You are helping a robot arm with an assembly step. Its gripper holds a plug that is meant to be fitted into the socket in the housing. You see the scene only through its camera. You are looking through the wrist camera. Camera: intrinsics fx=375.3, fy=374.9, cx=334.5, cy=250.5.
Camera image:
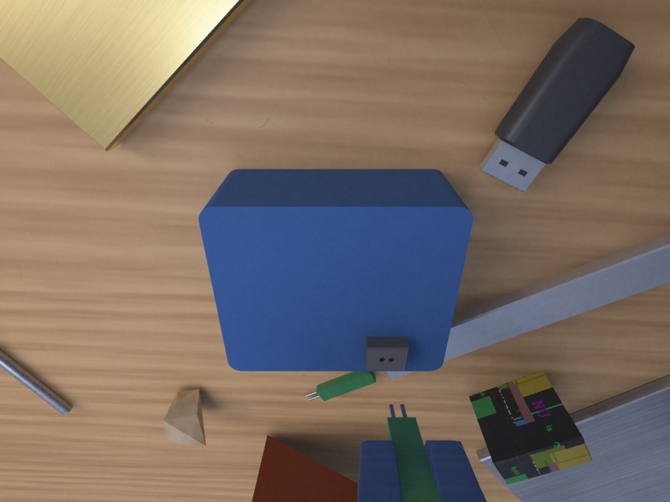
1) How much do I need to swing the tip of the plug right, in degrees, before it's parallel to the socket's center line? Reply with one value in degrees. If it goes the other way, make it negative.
2.7
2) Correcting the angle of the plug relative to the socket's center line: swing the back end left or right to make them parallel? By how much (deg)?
2.7 degrees left
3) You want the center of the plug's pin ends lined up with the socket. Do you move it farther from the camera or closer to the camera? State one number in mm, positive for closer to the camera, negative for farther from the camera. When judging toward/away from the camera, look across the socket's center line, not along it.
-3
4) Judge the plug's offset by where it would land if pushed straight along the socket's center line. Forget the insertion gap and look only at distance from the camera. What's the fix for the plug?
Move it away from the camera.
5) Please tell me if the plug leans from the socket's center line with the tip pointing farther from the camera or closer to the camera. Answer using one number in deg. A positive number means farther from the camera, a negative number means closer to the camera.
15.7
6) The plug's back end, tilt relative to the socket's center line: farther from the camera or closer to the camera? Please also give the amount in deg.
15.7 degrees closer
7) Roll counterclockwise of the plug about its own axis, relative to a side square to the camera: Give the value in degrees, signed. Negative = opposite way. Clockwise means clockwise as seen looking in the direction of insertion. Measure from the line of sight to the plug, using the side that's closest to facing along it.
-13.8
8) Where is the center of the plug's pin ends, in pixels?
(396, 405)
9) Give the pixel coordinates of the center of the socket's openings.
(387, 360)
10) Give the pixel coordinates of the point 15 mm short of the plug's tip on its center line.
(408, 457)
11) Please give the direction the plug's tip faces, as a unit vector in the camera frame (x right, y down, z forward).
[0.00, -0.26, 0.97]
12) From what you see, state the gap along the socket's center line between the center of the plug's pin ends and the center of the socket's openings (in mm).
17
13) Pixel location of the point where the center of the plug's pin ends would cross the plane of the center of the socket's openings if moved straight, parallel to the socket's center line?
(387, 352)
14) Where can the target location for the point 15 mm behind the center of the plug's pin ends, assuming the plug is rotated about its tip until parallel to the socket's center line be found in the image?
(407, 472)
